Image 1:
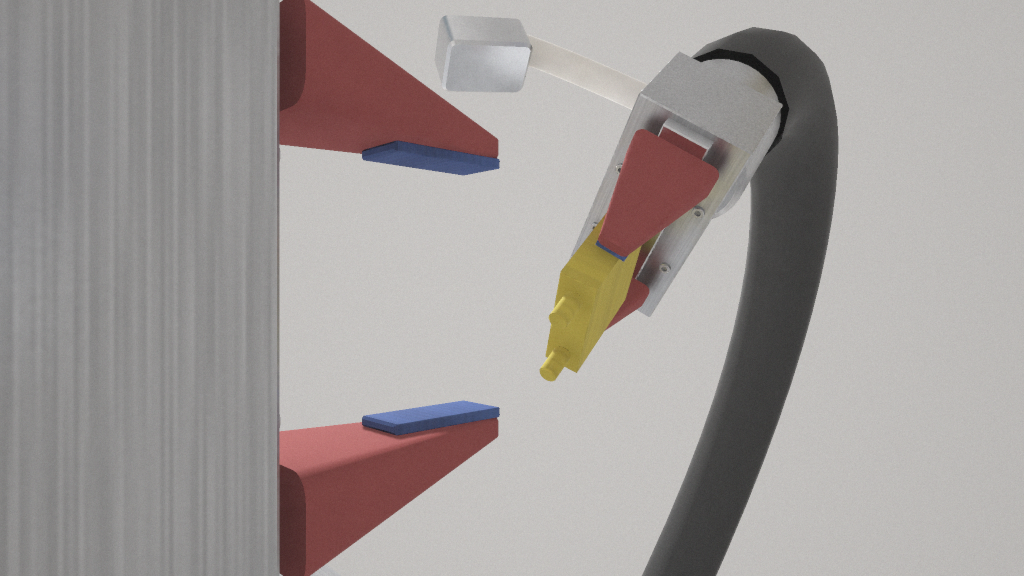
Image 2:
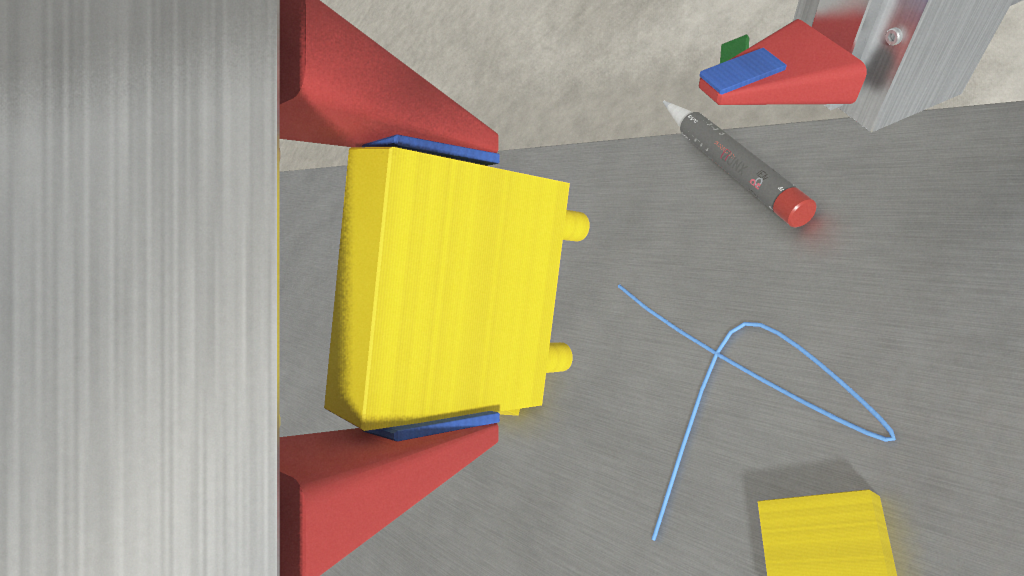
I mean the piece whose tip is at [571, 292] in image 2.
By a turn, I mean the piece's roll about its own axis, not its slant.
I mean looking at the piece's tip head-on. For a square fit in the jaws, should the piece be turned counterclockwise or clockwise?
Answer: Clockwise

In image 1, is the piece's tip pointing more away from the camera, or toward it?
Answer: Toward
